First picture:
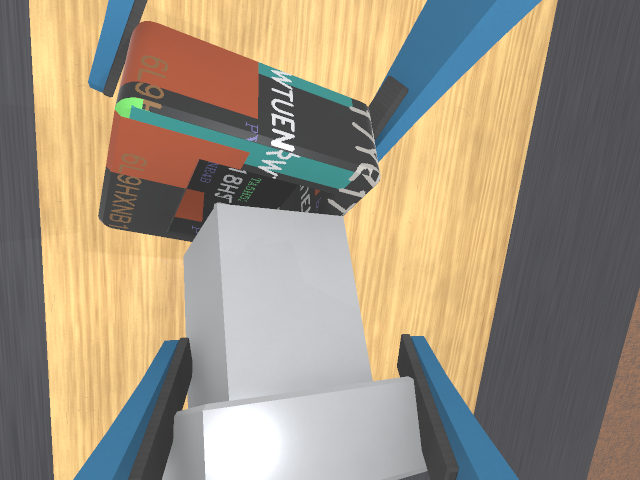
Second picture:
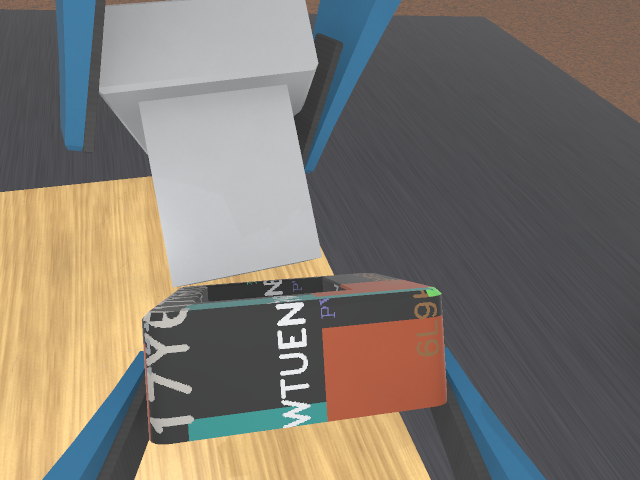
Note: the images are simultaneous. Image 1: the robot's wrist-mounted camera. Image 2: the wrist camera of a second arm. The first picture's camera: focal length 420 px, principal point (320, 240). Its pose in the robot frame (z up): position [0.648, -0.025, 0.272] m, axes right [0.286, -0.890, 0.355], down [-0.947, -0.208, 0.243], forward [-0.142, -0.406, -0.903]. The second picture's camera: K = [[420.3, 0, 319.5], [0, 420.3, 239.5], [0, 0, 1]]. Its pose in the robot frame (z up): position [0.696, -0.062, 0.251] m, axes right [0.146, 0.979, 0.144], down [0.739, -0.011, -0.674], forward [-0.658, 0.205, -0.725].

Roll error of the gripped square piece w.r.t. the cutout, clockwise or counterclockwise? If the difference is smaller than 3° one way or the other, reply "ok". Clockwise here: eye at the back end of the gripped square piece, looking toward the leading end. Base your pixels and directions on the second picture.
ok

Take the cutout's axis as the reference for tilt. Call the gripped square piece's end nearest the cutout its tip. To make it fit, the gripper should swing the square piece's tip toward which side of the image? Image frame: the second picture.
Left

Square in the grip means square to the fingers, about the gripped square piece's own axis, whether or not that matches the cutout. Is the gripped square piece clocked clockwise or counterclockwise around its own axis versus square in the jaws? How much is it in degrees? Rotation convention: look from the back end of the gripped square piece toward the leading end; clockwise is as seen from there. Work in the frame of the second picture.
Clockwise, 26°

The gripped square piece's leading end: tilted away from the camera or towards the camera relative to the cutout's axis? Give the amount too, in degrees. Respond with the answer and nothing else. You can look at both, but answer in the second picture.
Towards, 4°

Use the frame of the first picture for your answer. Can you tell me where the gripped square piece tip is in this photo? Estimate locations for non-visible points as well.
(259, 236)

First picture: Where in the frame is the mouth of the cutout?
(246, 214)

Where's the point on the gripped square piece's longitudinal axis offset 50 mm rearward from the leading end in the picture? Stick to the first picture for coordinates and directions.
(279, 435)

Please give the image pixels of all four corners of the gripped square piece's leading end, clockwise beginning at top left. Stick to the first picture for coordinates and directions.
(216, 203), (343, 216), (289, 259), (183, 255)

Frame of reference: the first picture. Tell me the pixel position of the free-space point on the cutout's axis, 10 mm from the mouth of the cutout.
(246, 247)

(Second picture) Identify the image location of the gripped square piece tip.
(249, 272)

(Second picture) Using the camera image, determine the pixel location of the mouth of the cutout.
(270, 287)

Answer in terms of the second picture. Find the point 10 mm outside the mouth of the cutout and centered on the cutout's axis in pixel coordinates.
(267, 248)

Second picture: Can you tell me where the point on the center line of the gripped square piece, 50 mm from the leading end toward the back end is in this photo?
(213, 90)

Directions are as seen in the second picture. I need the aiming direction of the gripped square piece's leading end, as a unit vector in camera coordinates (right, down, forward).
[0.20, 0.98, -0.05]

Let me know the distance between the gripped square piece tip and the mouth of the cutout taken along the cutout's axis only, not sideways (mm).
4.0 mm

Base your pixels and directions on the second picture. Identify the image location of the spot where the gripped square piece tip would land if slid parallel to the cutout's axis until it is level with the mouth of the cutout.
(250, 287)

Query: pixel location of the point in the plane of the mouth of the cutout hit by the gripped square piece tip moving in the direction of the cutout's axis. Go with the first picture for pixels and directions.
(259, 224)

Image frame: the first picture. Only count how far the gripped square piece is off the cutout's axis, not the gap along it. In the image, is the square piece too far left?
No

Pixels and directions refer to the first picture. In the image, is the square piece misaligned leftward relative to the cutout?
No
